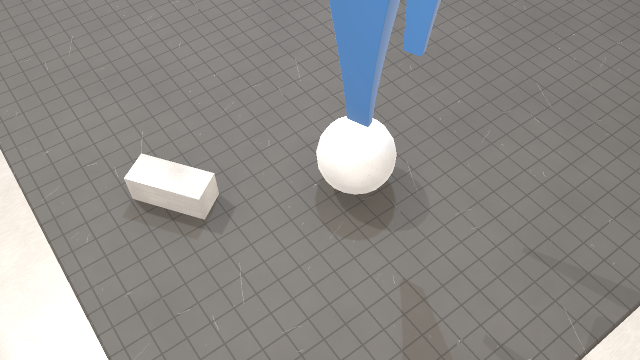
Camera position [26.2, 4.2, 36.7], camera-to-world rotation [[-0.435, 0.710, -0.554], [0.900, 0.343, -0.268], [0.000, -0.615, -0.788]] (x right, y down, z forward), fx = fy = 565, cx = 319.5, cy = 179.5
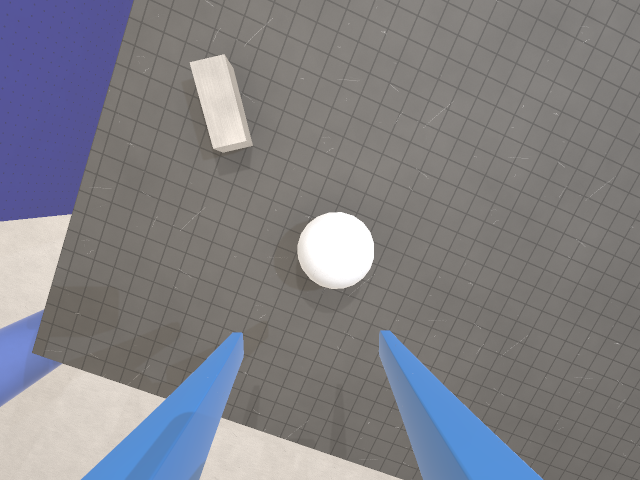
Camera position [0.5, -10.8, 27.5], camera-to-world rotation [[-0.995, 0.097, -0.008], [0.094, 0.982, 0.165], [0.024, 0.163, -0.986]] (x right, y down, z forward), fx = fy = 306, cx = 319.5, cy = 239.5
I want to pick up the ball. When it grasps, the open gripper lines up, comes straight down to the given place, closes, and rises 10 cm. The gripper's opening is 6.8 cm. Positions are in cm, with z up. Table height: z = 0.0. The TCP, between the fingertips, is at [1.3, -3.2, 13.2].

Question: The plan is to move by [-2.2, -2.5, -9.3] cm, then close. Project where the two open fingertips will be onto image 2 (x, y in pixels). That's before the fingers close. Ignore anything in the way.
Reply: [293, 252] and [379, 251]

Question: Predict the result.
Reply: It's held firmly, and lifts cleanly.
